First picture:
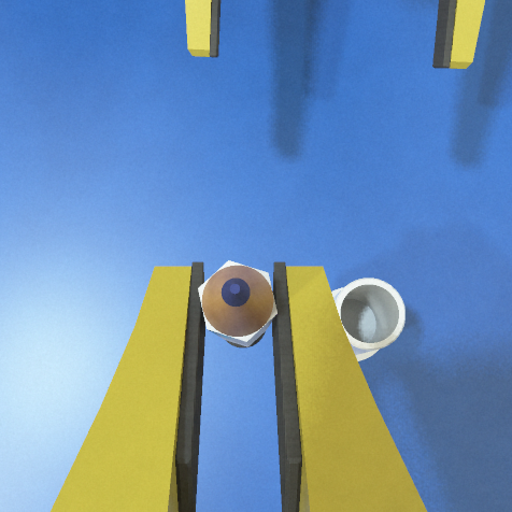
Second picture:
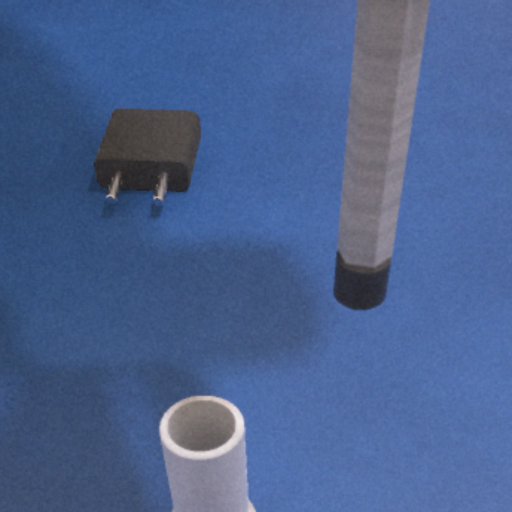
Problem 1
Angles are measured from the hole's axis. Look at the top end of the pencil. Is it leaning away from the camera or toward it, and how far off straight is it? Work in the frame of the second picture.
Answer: Away from the camera, 2 degrees
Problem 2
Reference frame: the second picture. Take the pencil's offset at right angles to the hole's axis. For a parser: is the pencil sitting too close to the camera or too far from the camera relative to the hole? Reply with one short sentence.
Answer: It is too far from the camera.
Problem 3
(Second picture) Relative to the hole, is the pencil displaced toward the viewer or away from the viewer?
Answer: Away from the viewer
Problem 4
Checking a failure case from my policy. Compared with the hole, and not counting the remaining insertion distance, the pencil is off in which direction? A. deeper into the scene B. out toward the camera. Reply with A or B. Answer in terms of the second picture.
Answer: A
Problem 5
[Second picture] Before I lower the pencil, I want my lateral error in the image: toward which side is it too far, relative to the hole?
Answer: The right.
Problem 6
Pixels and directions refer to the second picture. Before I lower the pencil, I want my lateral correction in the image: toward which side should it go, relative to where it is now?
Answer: The left.
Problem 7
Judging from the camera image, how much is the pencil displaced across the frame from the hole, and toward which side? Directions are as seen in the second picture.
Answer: 33.0 mm toward the right
